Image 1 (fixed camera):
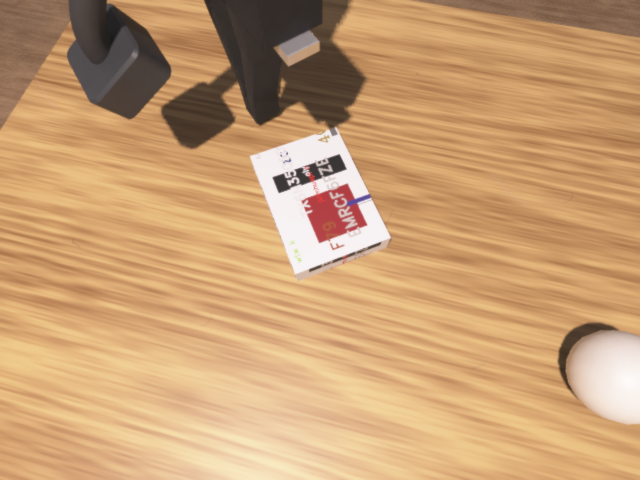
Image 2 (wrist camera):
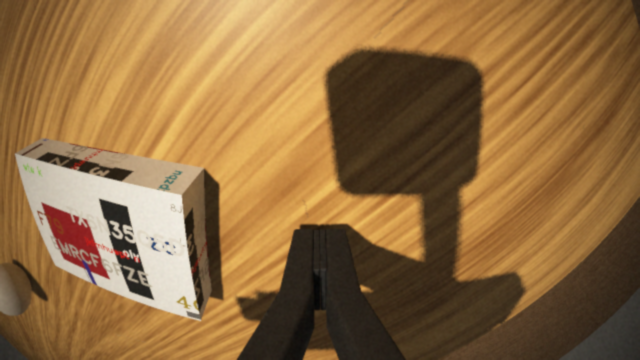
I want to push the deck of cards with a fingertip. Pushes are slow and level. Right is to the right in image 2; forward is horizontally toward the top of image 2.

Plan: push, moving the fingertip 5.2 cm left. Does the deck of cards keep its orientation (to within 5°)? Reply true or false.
true

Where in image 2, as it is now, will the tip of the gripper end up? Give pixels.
[179, 244]

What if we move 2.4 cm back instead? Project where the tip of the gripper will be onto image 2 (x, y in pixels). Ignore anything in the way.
[319, 295]
